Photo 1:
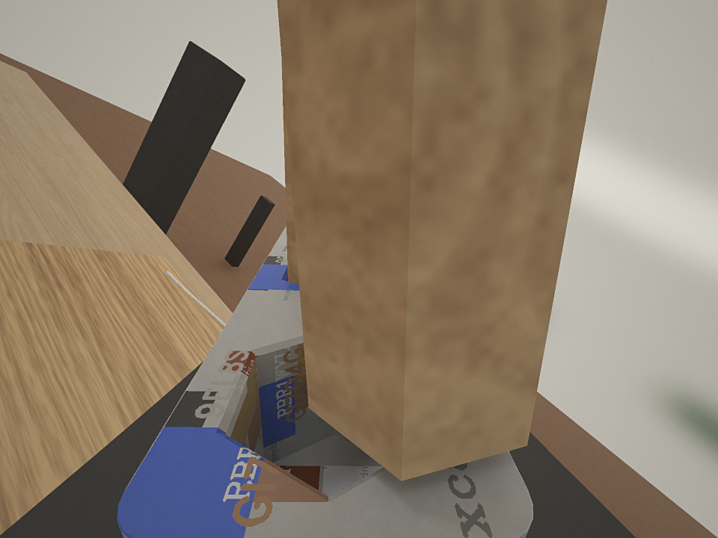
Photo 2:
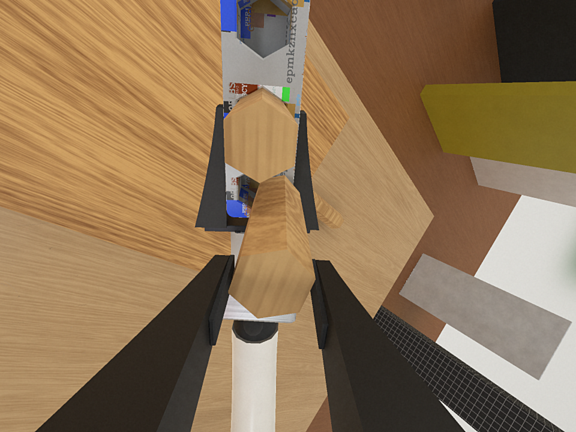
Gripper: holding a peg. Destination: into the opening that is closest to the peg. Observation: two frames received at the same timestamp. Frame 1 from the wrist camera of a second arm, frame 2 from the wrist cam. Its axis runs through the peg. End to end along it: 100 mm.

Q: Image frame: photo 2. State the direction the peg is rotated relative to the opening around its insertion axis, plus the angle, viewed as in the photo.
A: clockwise, 16°

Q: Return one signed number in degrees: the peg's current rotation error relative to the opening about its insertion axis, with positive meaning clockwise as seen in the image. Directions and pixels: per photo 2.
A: 16

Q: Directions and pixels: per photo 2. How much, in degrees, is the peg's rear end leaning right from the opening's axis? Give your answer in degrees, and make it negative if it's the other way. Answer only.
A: -4

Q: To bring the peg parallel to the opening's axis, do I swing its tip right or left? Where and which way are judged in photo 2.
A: Left

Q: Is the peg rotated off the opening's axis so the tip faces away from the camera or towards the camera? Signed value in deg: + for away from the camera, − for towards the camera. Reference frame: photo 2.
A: 5

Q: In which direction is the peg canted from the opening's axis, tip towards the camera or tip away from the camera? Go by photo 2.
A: Away

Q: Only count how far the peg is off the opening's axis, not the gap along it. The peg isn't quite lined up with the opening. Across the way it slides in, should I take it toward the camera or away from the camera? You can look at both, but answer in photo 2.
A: toward

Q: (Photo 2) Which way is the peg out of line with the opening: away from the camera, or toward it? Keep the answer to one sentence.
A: It is out of line away from the camera.
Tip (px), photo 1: x=415, y=386
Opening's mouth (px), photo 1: x=335, y=386
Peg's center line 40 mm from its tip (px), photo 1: x=428, y=96
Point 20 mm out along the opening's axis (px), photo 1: x=339, y=274
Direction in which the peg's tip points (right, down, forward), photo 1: [0.01, 0.95, 0.32]
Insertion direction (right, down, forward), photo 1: [-0.06, 0.92, 0.39]
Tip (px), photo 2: x=276, y=196
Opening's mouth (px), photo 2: x=259, y=190
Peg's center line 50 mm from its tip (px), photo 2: x=274, y=226
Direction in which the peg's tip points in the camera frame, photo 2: [-0.03, -0.39, 0.92]
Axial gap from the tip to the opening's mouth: 3 mm
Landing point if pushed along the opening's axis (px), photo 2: x=276, y=194
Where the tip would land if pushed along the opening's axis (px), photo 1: x=413, y=400

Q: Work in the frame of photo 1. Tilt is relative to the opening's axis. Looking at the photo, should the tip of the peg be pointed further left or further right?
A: It should be pointed further left.
